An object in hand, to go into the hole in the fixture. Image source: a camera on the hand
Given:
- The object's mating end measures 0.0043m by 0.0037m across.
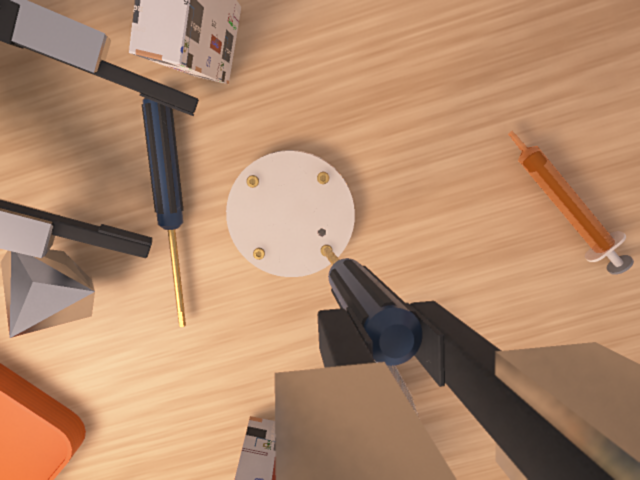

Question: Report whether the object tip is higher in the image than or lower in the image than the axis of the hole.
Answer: Lower

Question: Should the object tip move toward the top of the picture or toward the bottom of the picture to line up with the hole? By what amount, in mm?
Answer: 4 mm up

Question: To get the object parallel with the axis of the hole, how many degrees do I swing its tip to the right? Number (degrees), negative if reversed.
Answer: 6

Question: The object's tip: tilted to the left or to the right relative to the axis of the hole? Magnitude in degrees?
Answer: 6° left

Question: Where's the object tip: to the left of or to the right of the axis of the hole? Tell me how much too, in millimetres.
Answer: 2 mm right

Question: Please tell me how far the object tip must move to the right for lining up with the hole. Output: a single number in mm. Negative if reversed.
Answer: -2

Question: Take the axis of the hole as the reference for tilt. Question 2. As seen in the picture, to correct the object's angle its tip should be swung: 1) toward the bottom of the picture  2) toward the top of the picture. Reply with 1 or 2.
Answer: 2

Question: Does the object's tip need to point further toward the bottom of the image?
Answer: No

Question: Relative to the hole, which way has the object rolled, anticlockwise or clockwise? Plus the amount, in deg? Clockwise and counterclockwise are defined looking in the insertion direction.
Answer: Unclear from this view: somewhere between 24° clockwise and 8° anticlockwise. A closer look or another angle would help.
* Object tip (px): (326, 250)
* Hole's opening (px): (322, 232)
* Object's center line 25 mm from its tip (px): (333, 259)
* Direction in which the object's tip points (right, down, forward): [-0.10, -0.13, 0.99]
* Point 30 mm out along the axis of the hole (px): (322, 246)
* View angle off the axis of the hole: 14°

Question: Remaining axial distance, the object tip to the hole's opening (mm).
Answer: Unclear when looking along the axis: about 12 to 39 mm. A look from the side would settle it.
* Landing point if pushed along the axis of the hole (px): (326, 238)
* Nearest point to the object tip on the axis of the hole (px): (322, 244)
